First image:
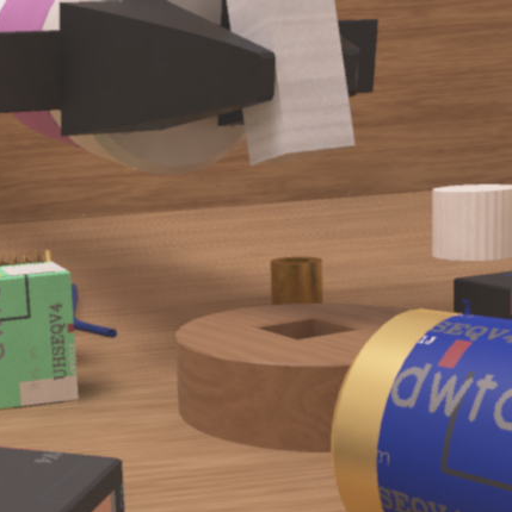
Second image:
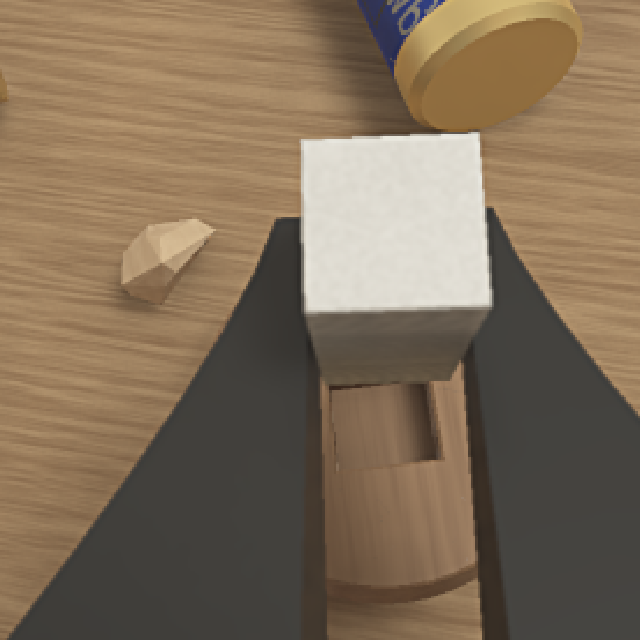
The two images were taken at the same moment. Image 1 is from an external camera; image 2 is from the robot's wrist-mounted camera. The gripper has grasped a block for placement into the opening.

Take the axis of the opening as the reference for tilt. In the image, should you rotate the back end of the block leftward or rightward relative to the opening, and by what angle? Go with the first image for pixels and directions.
Rightward, 7°
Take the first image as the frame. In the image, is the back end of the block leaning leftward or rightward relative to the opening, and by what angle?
Leftward, 7°
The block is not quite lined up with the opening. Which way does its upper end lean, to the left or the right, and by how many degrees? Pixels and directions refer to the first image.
To the left, 7°
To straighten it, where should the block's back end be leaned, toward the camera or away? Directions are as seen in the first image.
It should be leaned toward the camera.
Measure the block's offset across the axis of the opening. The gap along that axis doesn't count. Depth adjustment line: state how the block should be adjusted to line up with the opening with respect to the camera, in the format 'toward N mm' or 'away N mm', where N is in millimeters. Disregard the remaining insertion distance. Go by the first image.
away 0.9 mm
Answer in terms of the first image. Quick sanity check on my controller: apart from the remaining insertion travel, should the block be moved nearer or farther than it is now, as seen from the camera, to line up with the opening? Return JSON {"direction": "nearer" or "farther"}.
{"direction": "farther"}
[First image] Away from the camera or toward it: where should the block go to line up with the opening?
Away from it
